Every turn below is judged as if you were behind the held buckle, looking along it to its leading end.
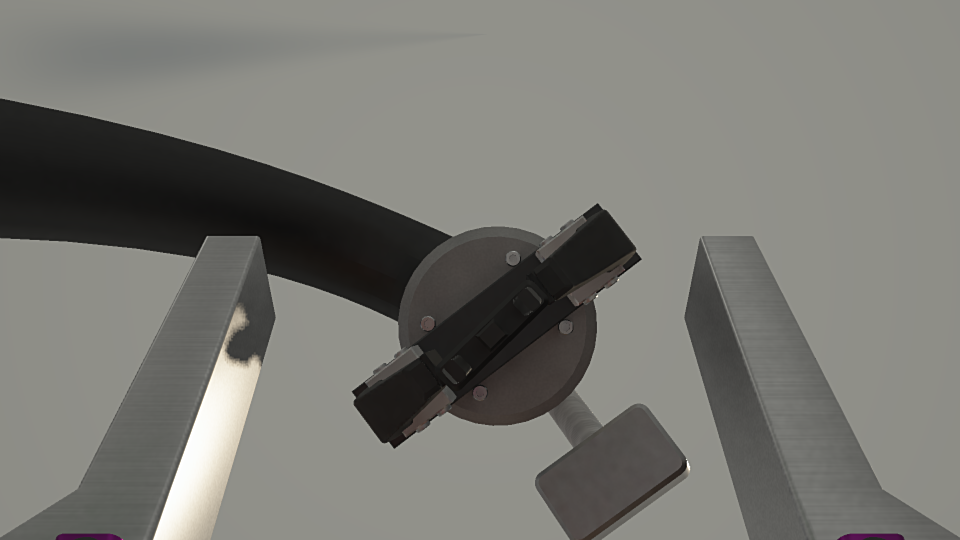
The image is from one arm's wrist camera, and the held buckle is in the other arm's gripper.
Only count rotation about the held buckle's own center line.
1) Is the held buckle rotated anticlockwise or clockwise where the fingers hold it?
clockwise
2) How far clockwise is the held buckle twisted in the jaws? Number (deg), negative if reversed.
7
